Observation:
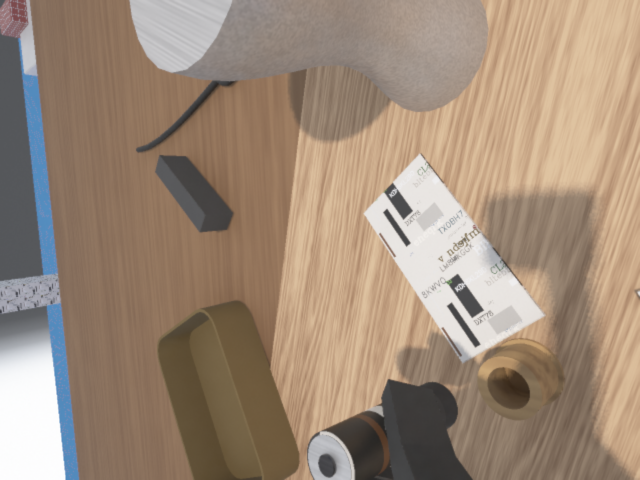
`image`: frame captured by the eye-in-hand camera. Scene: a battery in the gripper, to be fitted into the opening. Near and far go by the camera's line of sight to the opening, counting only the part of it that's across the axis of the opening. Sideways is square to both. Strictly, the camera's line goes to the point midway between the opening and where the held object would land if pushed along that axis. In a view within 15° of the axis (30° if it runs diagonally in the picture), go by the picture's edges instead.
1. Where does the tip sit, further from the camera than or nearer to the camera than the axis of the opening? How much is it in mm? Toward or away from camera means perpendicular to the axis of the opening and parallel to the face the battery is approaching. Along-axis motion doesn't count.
further, 6.0 mm

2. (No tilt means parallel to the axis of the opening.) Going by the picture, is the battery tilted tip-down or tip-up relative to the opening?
tip-down

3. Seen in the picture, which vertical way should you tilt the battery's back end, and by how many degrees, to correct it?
Down, 3°

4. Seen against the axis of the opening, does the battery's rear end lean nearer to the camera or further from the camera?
nearer

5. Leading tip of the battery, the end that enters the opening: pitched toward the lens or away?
Away

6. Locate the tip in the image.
(436, 405)

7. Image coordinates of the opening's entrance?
(508, 388)

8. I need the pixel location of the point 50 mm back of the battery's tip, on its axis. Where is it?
(360, 447)

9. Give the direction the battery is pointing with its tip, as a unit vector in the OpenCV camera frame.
[0.67, 0.01, 0.74]

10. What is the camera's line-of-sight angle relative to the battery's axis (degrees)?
33°

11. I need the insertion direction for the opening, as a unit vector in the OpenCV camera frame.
[0.70, -0.10, 0.71]

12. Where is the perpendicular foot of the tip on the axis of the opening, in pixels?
(466, 423)

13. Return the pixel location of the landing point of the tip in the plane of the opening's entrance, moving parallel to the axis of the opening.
(480, 373)
